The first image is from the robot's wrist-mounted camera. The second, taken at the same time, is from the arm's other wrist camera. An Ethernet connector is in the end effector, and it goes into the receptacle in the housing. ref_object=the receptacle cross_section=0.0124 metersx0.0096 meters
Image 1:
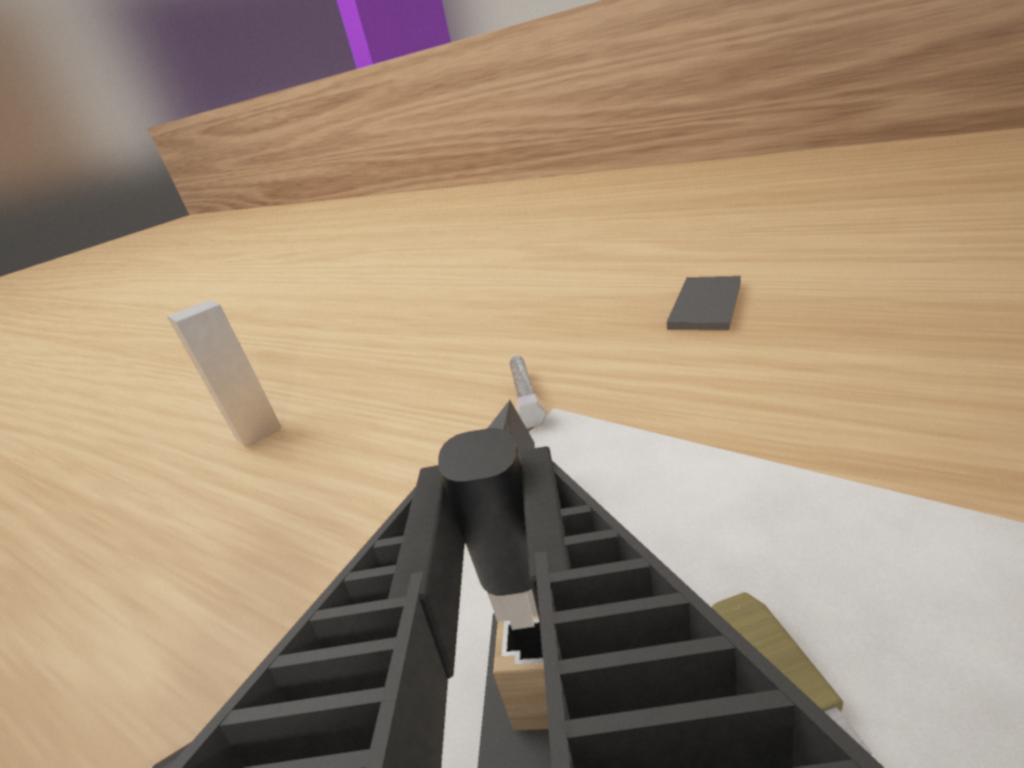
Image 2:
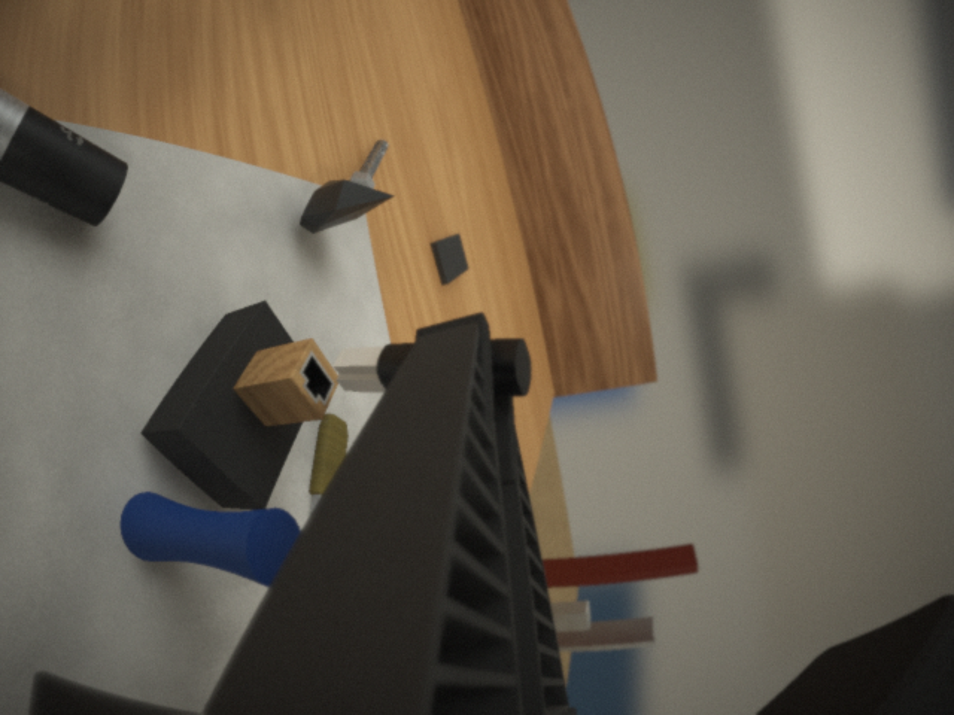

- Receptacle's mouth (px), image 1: (531, 636)
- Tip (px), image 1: (521, 605)
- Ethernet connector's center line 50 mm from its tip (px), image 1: (478, 460)
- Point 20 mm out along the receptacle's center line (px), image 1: (516, 581)
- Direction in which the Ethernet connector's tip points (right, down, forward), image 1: [0.16, 0.77, 0.62]
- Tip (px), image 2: (347, 370)
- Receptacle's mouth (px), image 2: (317, 378)
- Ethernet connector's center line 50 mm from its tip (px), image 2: (516, 367)
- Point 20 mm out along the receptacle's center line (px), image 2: (373, 368)
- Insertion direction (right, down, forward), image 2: [-0.94, 0.16, 0.31]
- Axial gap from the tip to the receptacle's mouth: 11.1 mm
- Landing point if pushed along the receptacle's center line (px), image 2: (317, 376)
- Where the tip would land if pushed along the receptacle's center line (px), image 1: (529, 634)
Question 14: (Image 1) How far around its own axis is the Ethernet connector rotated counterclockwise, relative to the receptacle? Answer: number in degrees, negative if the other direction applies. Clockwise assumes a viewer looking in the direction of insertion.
6
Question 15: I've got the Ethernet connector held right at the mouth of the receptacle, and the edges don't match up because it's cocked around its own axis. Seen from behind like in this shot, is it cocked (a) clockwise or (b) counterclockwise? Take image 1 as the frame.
b
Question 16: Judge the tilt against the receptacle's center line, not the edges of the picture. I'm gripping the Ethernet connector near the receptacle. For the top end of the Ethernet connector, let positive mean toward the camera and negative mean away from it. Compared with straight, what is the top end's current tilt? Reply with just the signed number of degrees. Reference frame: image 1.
9
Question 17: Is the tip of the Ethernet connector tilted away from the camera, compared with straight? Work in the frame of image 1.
Yes
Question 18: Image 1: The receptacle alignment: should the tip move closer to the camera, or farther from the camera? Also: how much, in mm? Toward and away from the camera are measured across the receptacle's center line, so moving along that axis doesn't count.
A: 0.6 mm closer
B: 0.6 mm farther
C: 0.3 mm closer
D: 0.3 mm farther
A
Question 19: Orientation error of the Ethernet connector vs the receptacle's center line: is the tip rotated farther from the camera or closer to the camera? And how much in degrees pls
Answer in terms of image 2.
Farther, 5°
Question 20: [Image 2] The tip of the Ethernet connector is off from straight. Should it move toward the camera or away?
toward
